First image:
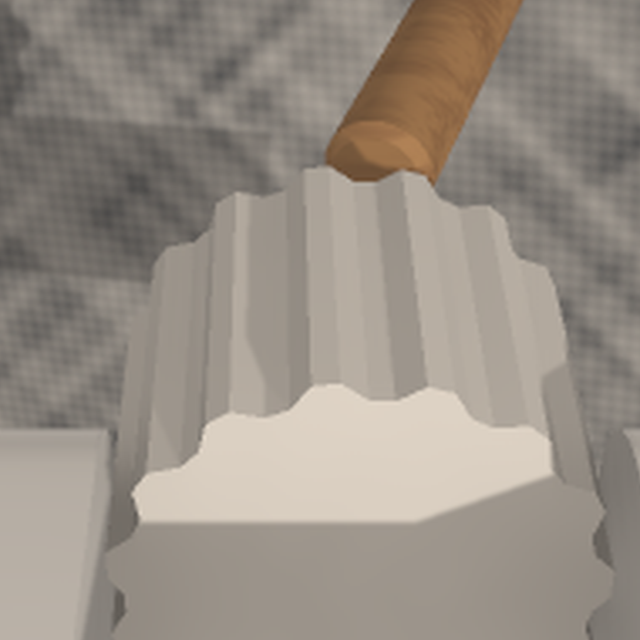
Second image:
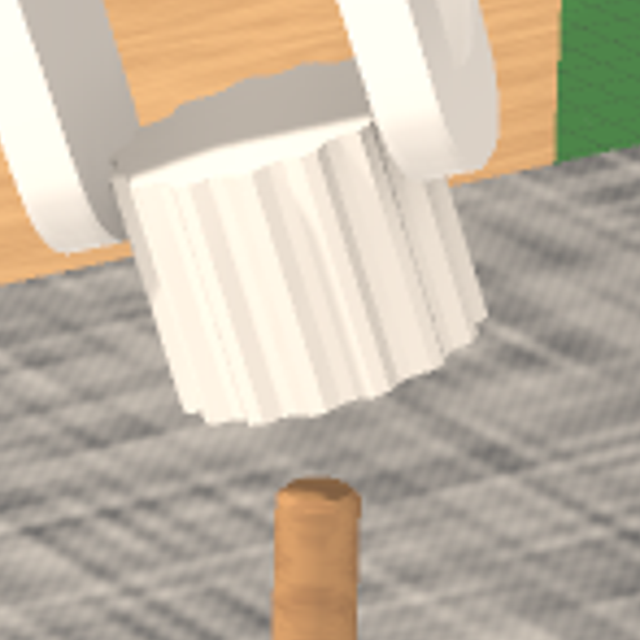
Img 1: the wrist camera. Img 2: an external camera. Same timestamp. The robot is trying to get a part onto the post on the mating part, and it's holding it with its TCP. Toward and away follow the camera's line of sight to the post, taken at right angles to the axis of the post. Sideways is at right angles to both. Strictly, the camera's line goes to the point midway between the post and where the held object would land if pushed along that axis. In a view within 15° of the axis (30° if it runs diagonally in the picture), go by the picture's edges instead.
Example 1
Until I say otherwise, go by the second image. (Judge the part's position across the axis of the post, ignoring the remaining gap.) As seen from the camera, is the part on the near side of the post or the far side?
far
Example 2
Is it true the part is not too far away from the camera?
No
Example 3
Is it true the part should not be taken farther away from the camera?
Yes
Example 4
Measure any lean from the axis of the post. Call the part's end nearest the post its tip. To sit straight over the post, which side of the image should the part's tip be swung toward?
Left
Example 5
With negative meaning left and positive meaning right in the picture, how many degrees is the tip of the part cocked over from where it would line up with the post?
18°
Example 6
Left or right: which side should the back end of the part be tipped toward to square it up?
Right
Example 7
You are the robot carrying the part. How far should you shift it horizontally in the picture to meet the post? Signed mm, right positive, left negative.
-1 mm
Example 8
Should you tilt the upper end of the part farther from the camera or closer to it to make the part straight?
closer
